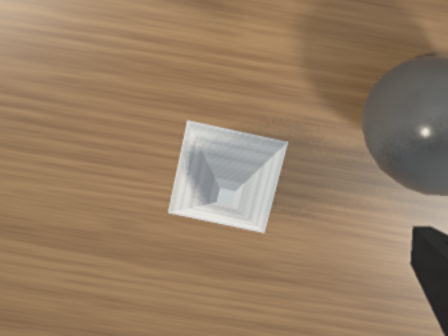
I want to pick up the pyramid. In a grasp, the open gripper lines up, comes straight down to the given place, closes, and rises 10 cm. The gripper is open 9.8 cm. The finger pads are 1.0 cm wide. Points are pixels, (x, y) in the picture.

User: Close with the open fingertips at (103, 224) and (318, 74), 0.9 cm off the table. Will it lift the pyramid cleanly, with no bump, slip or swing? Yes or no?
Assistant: No
